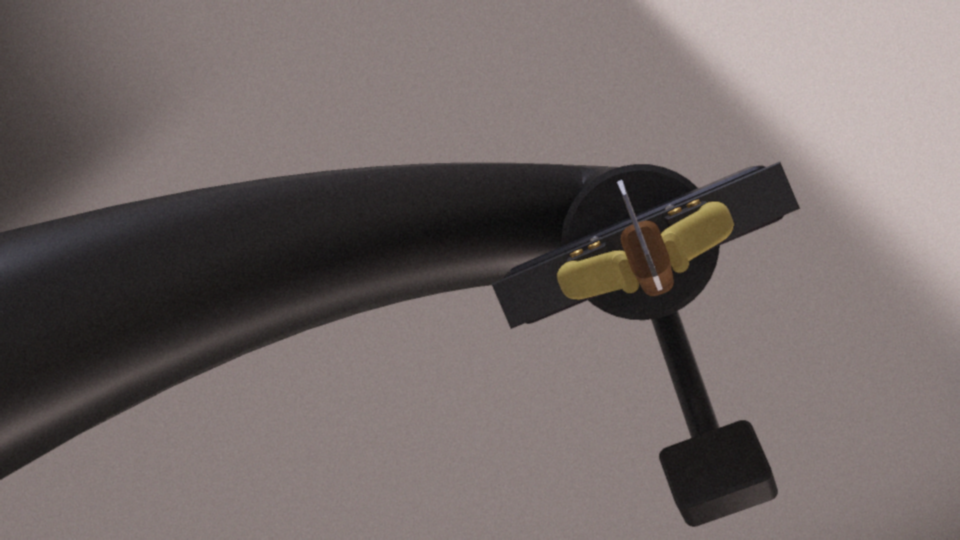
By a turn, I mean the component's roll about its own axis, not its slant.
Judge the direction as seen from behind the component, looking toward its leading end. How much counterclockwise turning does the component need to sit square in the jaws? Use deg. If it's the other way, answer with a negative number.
-3
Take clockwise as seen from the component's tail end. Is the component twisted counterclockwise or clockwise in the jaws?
Counterclockwise
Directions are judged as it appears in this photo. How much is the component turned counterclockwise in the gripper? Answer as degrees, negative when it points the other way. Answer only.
-3
